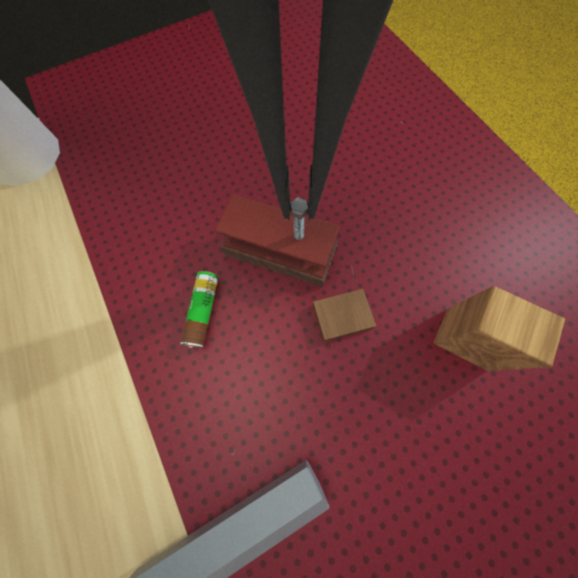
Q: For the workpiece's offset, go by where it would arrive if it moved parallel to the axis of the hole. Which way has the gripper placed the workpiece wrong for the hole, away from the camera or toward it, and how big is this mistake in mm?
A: Toward the camera, 2.3 mm.
